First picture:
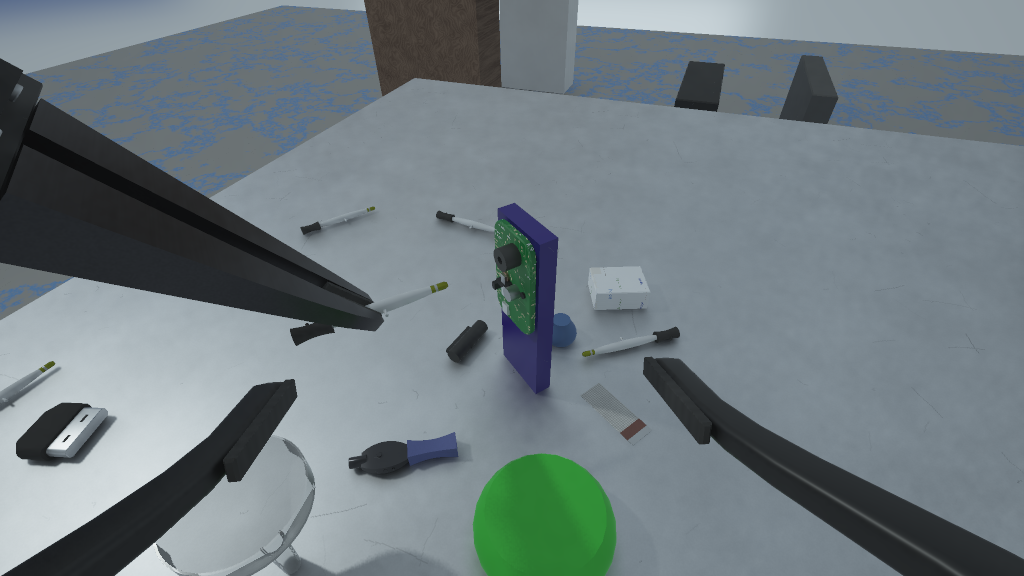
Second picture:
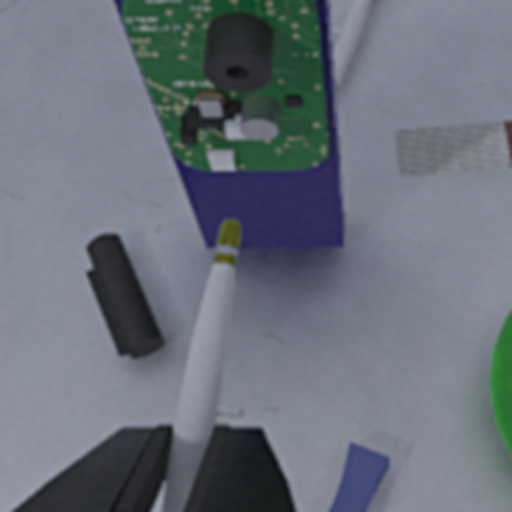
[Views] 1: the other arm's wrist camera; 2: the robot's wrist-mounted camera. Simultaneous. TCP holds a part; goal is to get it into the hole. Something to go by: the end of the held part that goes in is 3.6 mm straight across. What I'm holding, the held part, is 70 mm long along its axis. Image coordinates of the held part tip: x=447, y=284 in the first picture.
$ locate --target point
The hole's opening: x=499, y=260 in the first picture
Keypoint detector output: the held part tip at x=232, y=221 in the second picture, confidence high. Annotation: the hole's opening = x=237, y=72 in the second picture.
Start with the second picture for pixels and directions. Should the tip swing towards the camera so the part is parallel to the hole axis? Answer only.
no
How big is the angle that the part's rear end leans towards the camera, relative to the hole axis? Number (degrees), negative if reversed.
-3
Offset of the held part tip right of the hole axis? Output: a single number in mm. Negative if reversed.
1
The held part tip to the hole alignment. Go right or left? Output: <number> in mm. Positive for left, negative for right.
1
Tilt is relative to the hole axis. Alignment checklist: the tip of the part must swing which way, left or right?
left
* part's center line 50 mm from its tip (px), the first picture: x=340, y=321
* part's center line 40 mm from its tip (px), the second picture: x=186, y=469
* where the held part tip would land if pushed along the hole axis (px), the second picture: x=243, y=77
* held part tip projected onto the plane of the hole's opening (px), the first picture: x=500, y=263
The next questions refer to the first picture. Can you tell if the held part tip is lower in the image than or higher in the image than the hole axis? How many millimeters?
lower, 2 mm
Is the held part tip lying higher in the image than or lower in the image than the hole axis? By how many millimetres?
lower, 2 mm
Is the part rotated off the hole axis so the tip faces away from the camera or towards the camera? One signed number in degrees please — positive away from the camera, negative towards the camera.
-6
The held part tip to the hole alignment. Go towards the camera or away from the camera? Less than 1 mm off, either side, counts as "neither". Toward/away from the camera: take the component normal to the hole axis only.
neither
